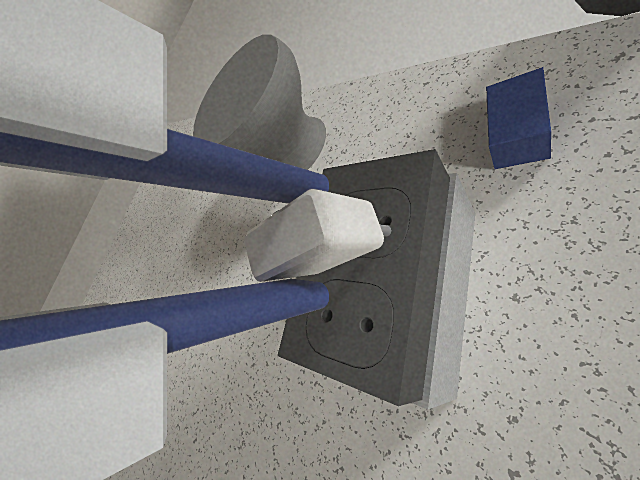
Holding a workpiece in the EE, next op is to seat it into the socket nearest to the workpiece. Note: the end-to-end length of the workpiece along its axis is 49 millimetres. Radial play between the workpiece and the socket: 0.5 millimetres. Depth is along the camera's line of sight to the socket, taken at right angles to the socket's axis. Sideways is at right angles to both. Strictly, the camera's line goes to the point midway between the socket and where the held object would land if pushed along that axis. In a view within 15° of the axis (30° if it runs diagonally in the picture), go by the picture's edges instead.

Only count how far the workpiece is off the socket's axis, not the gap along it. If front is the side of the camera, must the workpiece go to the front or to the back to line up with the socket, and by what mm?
To the back, 9 mm.
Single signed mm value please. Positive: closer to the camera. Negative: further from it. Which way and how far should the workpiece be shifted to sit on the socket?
-9
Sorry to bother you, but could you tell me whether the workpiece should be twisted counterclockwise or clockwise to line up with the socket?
Clockwise
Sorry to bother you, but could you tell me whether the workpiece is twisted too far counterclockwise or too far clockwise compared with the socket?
Counterclockwise
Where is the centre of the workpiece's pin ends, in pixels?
(366, 239)
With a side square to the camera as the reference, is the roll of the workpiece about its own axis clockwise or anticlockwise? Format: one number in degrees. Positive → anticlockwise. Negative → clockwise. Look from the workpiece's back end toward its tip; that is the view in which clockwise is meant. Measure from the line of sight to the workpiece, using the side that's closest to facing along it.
22
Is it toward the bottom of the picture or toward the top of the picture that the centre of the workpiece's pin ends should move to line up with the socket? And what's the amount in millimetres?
6 mm up
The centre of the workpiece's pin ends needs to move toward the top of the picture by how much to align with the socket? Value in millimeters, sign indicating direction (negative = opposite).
6
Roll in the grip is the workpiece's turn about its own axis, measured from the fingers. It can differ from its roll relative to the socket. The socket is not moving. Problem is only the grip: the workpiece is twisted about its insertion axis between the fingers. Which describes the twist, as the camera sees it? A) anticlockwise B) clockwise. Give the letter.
A
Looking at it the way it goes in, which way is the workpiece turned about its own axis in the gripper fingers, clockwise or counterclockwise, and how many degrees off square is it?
22° counterclockwise
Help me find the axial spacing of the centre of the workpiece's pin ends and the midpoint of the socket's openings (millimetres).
3
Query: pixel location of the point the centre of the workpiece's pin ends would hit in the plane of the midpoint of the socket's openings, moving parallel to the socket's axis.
(369, 242)
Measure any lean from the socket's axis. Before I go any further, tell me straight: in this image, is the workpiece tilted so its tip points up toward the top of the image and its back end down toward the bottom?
Yes
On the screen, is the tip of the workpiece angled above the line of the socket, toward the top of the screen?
Yes
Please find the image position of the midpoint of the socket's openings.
(364, 222)
